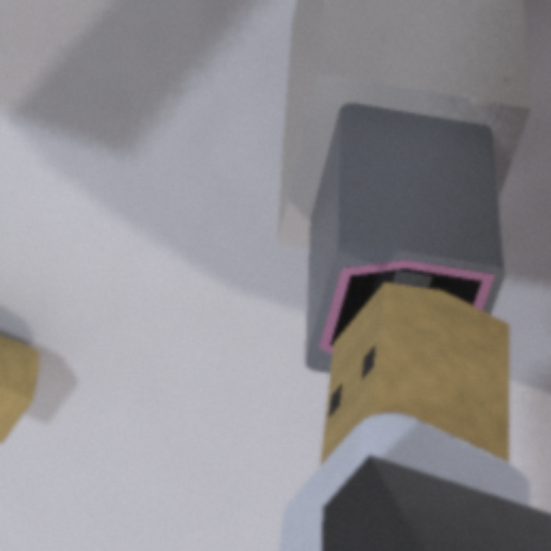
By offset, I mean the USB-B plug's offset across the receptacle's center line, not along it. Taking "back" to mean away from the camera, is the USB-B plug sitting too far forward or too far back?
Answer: too far forward
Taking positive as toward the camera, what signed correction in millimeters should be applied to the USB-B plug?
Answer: -5.3 mm
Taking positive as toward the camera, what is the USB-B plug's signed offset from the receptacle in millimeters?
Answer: +5.3 mm
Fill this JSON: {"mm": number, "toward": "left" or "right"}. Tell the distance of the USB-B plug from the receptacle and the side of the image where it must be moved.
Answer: {"mm": 0.7, "toward": "left"}
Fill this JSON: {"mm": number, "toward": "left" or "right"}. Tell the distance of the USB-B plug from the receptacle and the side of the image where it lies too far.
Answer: {"mm": 0.7, "toward": "right"}
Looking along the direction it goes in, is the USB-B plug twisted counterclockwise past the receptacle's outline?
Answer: No.
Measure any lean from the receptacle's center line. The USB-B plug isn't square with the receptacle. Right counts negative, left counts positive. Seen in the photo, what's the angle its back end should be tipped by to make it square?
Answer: -3.6°
